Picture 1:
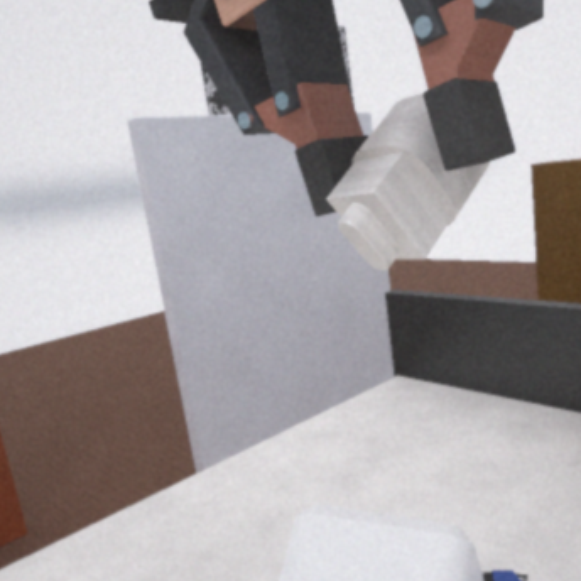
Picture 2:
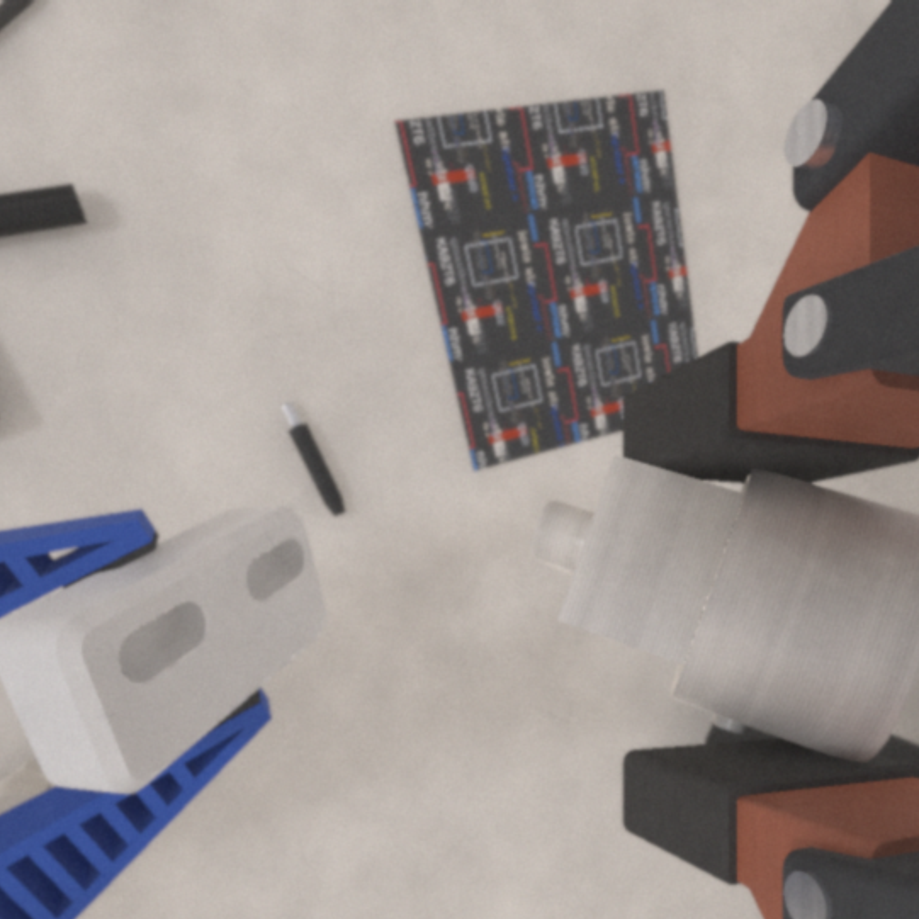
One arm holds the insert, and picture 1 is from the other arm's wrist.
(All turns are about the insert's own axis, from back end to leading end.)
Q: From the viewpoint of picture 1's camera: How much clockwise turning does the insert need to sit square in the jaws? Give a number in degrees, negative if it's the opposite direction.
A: 2.1
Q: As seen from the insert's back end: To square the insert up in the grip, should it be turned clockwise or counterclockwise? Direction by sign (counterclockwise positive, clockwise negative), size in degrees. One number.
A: 2.1
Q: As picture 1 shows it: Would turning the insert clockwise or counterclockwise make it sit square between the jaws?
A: clockwise
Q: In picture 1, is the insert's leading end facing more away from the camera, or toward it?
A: toward
